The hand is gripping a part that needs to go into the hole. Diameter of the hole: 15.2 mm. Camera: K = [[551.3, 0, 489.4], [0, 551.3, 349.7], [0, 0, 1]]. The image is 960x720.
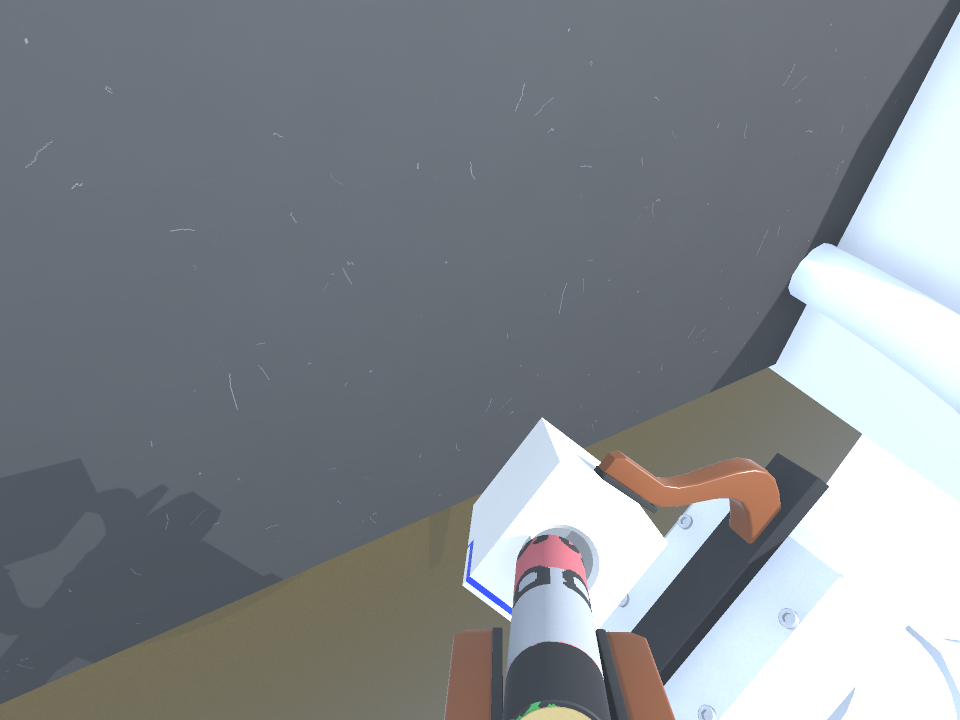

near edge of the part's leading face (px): (542,534)
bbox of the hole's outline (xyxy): [523, 529, 593, 598]
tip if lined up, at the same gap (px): (559,568)
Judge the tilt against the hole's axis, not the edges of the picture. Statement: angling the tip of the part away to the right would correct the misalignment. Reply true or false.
false
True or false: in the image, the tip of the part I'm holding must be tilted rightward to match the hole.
False
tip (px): (549,566)
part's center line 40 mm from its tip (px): (555,699)
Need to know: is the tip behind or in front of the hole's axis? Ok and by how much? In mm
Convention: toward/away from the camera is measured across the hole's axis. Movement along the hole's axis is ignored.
in front, 1 mm
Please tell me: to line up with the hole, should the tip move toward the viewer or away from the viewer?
away
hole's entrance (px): (558,564)
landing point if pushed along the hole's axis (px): (548,561)
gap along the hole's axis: 2 mm
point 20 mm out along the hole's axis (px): (570,614)
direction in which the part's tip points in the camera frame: [0.09, -0.08, 0.99]
